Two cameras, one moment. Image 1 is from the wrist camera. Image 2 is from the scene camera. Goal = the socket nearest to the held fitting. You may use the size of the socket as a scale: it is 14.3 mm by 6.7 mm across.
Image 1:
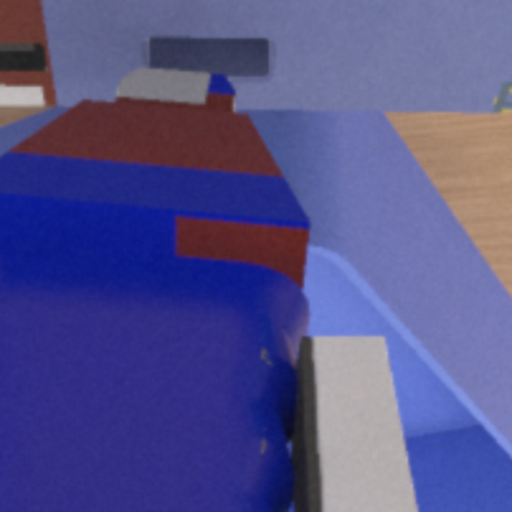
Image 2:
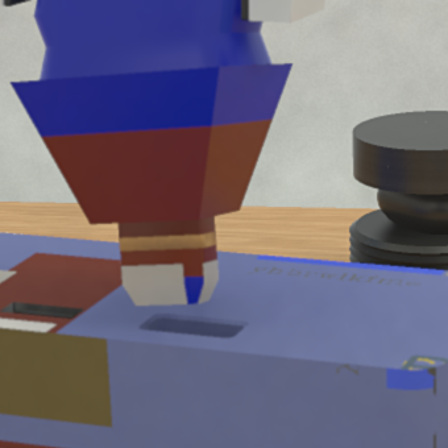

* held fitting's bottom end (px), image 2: (172,303)
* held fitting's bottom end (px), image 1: (182,86)
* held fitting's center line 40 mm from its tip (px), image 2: (151,26)
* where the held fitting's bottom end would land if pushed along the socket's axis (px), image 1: (182,62)
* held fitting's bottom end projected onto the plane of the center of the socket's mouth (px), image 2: (173,324)
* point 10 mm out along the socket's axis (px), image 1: (208,131)
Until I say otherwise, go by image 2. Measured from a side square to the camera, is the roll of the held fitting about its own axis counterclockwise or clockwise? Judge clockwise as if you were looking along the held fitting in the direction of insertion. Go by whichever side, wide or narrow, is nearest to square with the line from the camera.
clockwise
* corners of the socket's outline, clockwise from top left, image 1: (146,40), (272,42), (268,80), (148,78)
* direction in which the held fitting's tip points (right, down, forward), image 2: [0.07, 0.98, 0.18]
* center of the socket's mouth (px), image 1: (208,60)
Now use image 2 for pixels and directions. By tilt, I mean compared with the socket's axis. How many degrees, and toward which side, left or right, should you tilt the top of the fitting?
1.5 degrees, right
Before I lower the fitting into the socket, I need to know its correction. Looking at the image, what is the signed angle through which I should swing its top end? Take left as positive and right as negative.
-1.5°
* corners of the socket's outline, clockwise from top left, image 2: (140,328), (158,314), (246,322), (229,337)
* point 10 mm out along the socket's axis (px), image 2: (190,260)
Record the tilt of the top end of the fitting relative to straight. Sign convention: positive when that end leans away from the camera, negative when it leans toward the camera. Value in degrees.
12.8°
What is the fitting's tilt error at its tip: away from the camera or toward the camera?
The tip is off by 12.8° toward the camera.
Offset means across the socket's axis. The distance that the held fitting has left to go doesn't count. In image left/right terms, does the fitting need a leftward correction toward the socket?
No
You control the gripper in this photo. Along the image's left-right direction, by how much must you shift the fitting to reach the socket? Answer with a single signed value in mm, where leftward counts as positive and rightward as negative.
-3.0 mm
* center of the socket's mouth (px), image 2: (193,325)
